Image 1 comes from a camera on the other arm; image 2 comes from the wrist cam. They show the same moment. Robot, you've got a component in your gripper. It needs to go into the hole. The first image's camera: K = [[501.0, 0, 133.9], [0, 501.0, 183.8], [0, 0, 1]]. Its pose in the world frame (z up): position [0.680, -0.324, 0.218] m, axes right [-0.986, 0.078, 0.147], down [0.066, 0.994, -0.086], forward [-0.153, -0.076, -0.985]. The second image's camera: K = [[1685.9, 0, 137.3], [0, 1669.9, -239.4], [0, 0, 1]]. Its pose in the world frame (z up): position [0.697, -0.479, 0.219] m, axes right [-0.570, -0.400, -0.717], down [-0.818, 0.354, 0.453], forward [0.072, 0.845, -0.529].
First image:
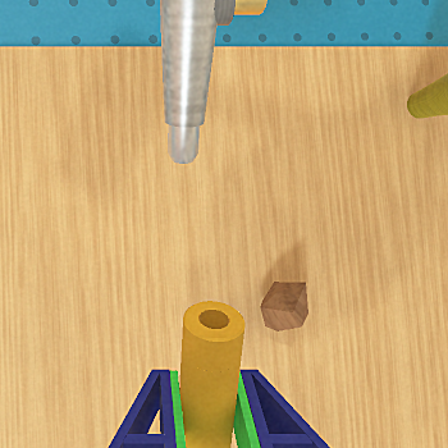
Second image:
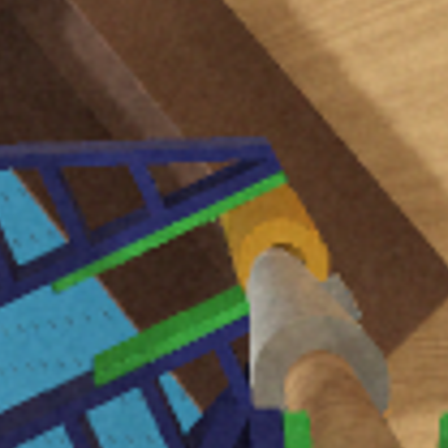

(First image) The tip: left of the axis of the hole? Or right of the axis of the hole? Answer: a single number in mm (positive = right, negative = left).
-6.5

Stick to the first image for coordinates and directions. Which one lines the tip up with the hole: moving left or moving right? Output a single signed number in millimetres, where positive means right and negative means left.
6.5

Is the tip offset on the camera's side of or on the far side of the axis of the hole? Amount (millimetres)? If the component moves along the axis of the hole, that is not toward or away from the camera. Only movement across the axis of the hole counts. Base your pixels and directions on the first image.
Camera's side, 1.8 mm

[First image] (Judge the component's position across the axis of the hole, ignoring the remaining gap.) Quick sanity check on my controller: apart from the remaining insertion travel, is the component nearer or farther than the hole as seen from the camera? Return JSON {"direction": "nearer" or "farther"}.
{"direction": "nearer"}

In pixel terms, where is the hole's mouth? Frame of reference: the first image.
[214, 318]

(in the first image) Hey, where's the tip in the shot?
[182, 159]

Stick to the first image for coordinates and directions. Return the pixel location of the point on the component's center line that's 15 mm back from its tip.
[187, 55]

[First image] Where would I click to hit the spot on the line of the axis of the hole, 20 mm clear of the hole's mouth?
[222, 215]

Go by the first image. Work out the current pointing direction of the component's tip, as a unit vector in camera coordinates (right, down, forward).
[0.00, 0.91, 0.41]

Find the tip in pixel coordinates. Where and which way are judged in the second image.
[273, 270]

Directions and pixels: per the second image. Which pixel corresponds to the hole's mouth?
[283, 266]

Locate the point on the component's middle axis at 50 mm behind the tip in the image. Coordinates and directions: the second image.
[338, 431]

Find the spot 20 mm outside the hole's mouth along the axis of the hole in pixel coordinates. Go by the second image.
[301, 308]

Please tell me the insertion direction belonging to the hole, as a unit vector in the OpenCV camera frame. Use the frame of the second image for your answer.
[0.00, 0.09, 1.00]

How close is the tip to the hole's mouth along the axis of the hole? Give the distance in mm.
29.7 mm

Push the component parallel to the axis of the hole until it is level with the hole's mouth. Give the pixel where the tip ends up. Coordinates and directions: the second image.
[251, 214]

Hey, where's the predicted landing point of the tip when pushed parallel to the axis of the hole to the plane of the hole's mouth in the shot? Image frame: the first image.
[175, 321]
